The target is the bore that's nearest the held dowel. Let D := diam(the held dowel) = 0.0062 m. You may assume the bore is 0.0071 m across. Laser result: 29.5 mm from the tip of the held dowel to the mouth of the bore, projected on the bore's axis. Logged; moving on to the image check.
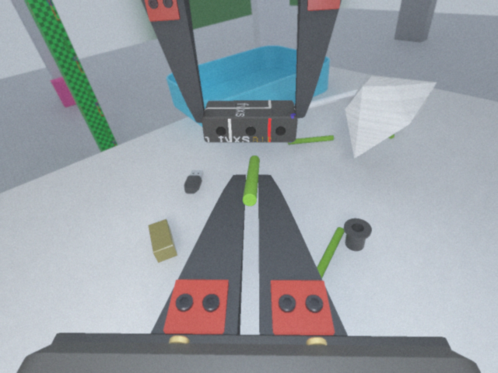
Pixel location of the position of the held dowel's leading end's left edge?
(249,159)

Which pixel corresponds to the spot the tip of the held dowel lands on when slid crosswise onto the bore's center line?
(249,155)

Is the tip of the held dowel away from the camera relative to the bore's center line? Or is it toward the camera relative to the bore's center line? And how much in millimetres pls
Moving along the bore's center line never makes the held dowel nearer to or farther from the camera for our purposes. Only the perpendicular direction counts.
Away, 3 mm

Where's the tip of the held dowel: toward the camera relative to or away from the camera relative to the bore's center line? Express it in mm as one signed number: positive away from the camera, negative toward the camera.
3

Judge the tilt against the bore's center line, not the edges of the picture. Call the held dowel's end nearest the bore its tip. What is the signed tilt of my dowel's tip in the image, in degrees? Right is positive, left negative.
3°

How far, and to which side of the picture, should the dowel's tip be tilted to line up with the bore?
3° to the left

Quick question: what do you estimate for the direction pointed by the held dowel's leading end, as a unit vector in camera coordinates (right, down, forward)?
[0.06, -0.43, 0.90]

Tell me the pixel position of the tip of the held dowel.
(254,159)

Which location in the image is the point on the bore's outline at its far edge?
(250,135)

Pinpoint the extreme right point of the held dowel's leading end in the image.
(259,160)

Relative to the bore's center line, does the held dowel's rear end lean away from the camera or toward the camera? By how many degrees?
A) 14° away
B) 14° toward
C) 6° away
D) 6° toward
B

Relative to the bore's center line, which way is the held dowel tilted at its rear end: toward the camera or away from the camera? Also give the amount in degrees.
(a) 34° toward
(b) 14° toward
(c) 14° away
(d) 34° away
b

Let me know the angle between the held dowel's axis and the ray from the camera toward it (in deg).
20°

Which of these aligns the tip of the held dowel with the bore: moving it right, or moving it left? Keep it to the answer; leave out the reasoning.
Left

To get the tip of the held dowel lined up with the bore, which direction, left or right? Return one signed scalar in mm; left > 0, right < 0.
3

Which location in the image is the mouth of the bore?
(250,131)

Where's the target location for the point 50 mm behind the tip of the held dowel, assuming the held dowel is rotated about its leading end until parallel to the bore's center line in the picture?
(254,221)

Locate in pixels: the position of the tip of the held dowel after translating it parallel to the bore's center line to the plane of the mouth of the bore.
(254,135)
